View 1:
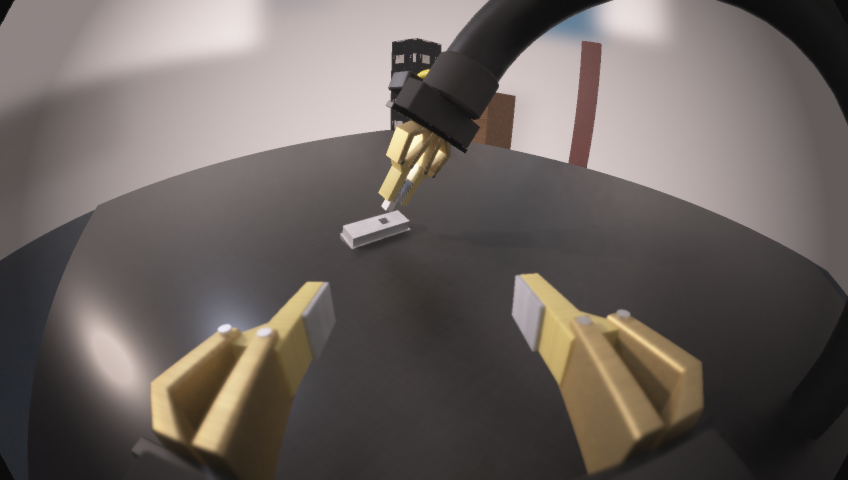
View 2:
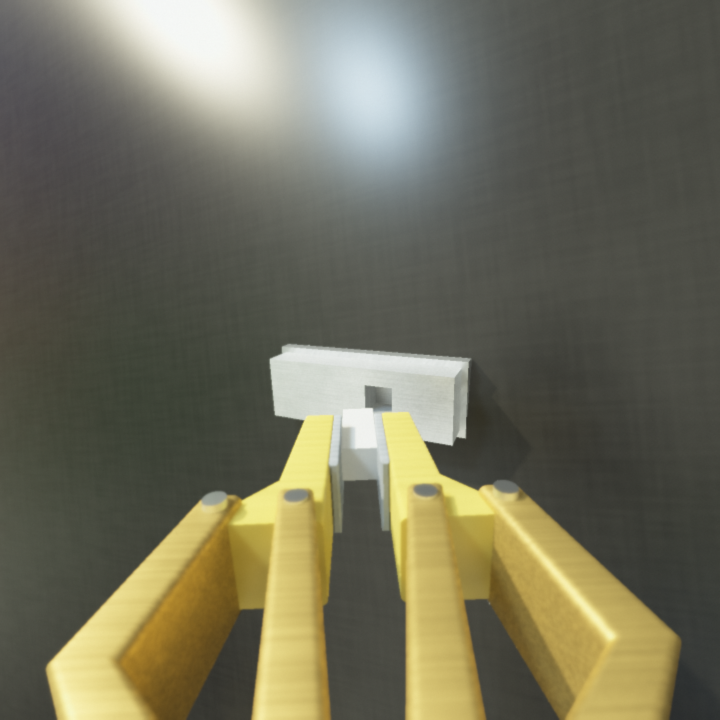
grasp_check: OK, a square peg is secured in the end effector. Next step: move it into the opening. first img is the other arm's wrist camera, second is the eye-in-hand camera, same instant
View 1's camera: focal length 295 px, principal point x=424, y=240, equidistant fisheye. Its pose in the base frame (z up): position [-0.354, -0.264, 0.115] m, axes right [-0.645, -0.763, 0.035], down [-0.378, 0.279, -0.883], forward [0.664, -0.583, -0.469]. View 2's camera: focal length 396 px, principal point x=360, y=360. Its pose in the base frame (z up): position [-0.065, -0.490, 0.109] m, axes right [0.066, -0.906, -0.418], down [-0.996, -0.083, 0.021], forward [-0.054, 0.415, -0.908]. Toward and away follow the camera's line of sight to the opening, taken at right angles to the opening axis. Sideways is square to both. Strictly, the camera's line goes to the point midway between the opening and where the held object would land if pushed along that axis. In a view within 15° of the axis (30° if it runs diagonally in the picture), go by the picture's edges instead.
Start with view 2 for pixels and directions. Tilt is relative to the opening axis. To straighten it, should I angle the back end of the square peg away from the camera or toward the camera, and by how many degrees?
Away from the camera, 19 degrees
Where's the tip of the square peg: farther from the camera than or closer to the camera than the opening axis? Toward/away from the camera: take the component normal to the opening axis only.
farther
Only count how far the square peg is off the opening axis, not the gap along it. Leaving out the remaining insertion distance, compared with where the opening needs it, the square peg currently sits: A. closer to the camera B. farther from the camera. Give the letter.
B
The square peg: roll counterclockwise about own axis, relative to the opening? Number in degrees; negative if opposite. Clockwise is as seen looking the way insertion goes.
0
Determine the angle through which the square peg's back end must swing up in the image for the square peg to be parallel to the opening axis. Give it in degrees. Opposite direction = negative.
18
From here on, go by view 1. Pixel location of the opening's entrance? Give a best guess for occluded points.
x=384, y=220
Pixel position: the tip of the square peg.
x=386, y=209
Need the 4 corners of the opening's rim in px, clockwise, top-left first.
x=377, y=219, x=385, y=217, x=390, y=222, x=382, y=224
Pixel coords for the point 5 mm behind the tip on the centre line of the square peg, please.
x=388, y=205
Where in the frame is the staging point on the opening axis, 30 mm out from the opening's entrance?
x=387, y=199
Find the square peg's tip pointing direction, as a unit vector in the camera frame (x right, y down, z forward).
[-0.50, 0.81, 0.29]
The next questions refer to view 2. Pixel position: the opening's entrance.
x=378, y=400
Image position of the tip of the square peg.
x=358, y=422
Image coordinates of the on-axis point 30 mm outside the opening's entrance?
x=340, y=433
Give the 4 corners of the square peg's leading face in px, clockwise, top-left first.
x=343, y=409, x=372, y=408, x=372, y=434, x=344, y=435
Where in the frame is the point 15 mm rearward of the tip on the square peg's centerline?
x=358, y=443
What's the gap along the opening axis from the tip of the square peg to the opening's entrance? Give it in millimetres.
17.4 mm
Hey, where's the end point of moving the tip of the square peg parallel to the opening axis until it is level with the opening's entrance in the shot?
x=378, y=404
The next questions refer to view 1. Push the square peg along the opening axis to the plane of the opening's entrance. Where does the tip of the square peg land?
x=384, y=221
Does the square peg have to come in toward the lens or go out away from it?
out
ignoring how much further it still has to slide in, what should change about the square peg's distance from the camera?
make it farther
